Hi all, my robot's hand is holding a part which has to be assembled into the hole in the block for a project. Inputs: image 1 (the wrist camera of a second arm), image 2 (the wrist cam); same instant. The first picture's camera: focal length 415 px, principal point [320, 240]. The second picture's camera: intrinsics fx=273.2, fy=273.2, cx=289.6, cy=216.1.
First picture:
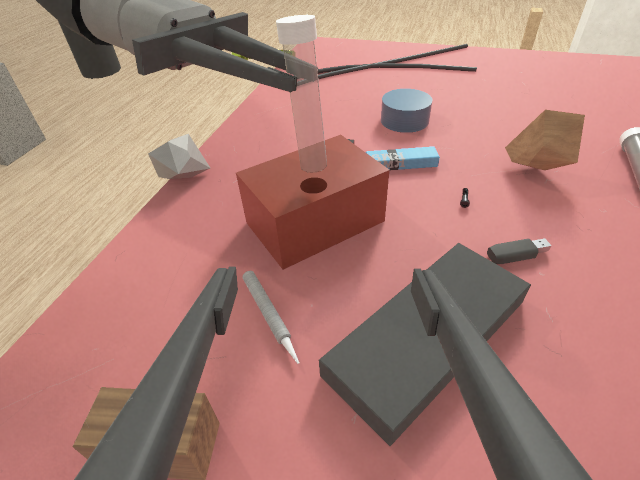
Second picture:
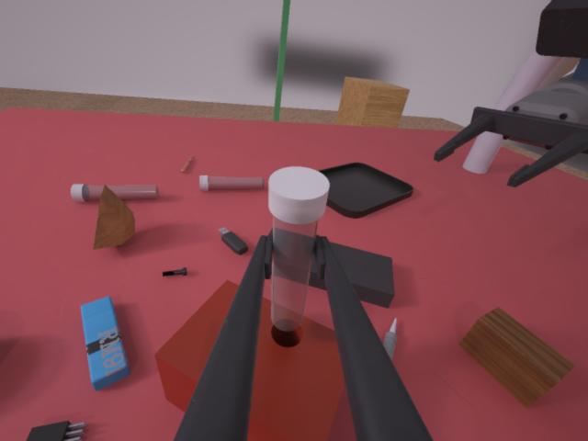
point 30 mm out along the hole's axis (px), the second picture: [293, 299]
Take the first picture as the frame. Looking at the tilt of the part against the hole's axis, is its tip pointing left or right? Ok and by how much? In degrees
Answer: right, 4°
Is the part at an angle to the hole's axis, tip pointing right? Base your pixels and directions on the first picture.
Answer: yes
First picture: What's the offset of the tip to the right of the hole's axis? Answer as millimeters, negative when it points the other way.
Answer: 1.1
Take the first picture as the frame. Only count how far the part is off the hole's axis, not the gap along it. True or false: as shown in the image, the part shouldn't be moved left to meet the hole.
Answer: False
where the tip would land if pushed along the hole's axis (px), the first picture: [315, 184]
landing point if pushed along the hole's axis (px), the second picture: [284, 332]
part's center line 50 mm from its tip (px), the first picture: [305, 95]
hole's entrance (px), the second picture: [287, 332]
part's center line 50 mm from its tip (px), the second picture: [292, 259]
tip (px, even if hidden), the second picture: [286, 316]
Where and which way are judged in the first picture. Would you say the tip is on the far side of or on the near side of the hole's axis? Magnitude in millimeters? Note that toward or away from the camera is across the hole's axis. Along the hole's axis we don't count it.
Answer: far side, 1.4 mm
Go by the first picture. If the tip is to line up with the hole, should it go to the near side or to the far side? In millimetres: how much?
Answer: near side, 1.4 mm
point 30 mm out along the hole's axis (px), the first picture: [311, 148]
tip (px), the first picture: [314, 167]
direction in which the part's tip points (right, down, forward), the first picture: [0.11, 0.79, 0.60]
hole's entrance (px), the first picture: [313, 185]
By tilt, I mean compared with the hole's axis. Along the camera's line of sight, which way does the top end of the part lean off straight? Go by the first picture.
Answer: Away from the camera
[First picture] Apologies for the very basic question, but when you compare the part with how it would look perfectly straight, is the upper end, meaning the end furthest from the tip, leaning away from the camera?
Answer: Yes
